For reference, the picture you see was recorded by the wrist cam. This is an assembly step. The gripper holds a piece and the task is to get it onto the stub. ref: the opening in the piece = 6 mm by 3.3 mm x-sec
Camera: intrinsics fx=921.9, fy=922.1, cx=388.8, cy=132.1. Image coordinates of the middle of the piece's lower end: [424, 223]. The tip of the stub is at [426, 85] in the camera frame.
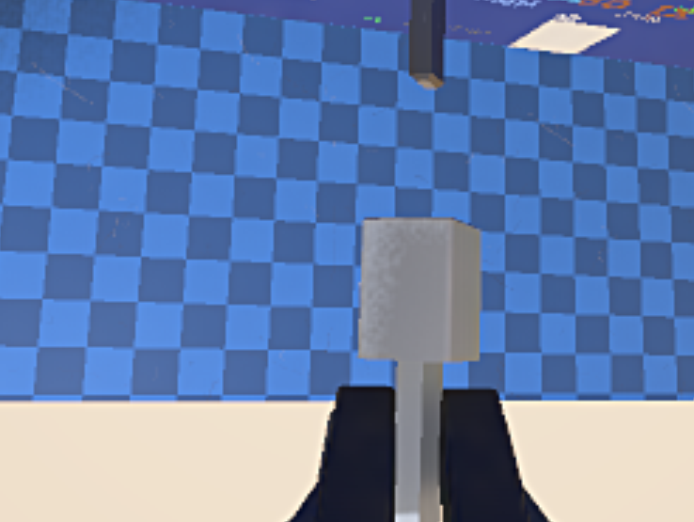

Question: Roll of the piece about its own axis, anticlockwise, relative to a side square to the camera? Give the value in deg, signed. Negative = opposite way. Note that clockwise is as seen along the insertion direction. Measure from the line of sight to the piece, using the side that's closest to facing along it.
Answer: 18.0
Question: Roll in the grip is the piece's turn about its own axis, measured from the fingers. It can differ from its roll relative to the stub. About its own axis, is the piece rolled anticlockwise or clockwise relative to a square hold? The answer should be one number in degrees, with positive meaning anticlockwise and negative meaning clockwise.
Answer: 19.5
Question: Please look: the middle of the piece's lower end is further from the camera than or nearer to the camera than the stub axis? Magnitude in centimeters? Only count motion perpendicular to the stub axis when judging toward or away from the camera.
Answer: 0.0 cm
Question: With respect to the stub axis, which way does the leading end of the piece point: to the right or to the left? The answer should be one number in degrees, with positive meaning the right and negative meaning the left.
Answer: 0.6
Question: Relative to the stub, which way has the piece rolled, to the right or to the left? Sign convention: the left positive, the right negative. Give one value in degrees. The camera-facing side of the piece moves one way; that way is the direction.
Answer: 0.0
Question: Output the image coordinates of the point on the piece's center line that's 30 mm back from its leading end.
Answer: [417, 483]
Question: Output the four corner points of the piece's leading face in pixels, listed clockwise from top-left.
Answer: [360, 216], [452, 216], [482, 229], [399, 229]
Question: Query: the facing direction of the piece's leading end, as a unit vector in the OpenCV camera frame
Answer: [0.03, -0.98, 0.20]
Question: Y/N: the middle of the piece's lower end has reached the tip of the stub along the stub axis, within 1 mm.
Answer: No
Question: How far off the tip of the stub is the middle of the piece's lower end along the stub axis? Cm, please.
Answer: 1.7 cm
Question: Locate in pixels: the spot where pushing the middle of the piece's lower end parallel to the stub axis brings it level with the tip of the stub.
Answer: [426, 85]
